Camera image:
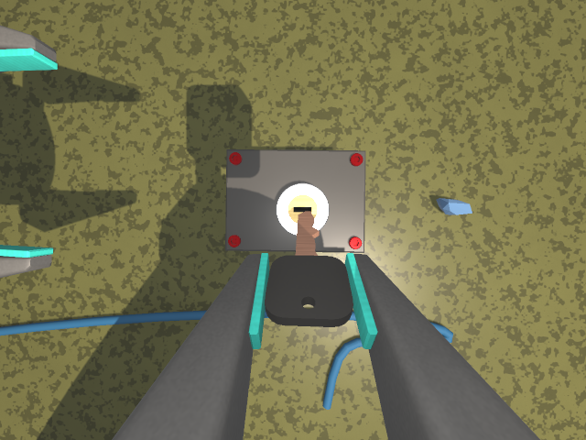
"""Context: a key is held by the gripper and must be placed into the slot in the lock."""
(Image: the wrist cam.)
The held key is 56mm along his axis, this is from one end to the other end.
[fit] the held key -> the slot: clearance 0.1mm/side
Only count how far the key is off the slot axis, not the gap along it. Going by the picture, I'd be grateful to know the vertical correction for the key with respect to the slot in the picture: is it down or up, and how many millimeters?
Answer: Up, 2 mm

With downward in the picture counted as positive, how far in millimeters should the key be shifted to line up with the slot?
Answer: -2 mm

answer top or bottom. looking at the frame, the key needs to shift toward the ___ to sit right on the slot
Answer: top

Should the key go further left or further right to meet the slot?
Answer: left

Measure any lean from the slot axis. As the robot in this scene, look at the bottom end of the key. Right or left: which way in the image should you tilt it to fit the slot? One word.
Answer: left

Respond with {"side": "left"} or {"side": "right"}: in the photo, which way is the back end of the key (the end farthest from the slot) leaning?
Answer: {"side": "left"}

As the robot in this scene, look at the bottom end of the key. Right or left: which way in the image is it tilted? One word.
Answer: right

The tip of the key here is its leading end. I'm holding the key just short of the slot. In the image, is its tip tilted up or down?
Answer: Up

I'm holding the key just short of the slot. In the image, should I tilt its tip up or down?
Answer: Down

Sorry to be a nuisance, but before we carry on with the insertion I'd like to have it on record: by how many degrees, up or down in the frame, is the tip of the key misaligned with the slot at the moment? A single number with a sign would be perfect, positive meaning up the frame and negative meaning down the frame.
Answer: +31.6°
